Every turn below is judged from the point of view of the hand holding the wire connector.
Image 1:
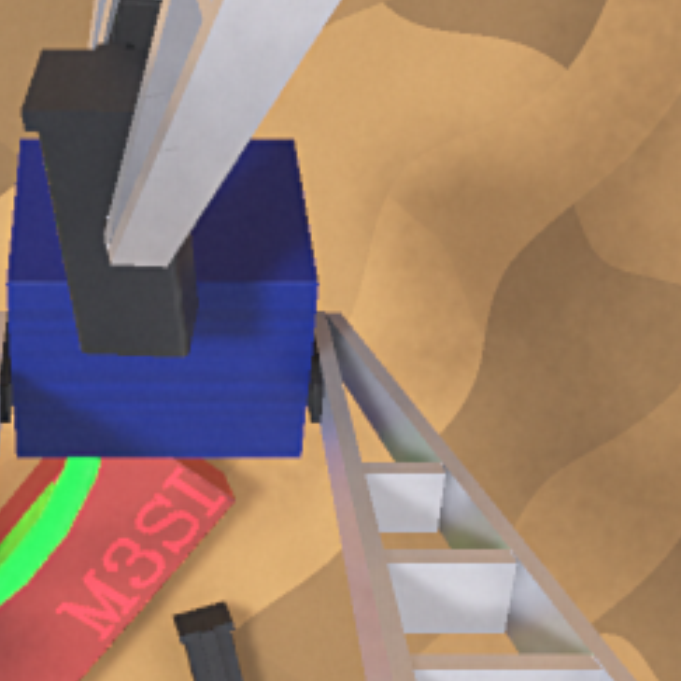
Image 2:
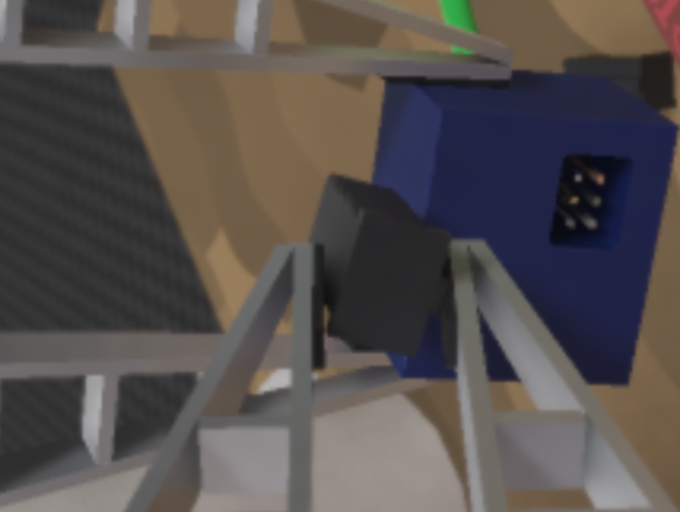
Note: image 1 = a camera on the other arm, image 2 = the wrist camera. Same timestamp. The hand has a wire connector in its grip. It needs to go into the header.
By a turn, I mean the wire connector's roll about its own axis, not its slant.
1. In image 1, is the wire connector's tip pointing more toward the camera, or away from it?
away
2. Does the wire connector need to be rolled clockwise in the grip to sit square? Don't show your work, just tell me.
no
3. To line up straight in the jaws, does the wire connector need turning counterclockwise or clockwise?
counterclockwise
